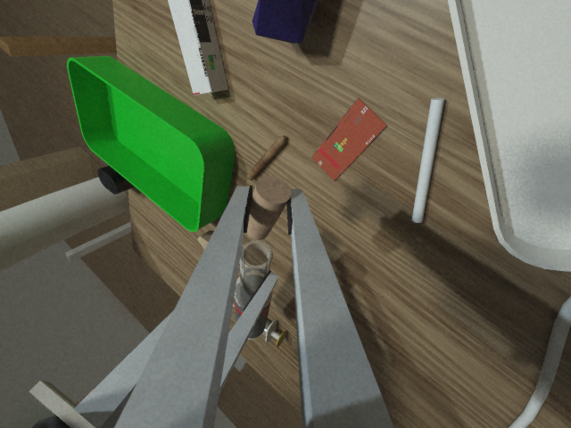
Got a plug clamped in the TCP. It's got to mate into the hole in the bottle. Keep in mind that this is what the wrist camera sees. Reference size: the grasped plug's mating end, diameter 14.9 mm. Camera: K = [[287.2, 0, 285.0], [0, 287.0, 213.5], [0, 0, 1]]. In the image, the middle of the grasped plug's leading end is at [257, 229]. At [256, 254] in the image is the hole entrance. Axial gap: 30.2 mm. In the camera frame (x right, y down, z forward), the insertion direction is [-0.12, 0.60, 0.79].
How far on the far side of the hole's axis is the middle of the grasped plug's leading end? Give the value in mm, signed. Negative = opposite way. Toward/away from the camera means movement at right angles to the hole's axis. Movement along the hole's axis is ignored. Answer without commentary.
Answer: -2.4

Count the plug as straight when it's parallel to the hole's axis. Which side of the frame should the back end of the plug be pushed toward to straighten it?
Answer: Left

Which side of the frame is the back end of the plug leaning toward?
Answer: Right
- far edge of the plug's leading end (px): [257, 219]
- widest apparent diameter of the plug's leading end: 25 px
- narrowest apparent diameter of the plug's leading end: 20 px
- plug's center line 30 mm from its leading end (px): [272, 191]
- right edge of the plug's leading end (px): [269, 231]
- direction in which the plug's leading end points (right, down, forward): [-0.30, 0.58, 0.76]
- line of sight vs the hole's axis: 29 deg
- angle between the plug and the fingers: 70 deg
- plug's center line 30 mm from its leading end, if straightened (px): [259, 190]
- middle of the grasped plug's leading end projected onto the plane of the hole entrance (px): [254, 257]
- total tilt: 11 deg
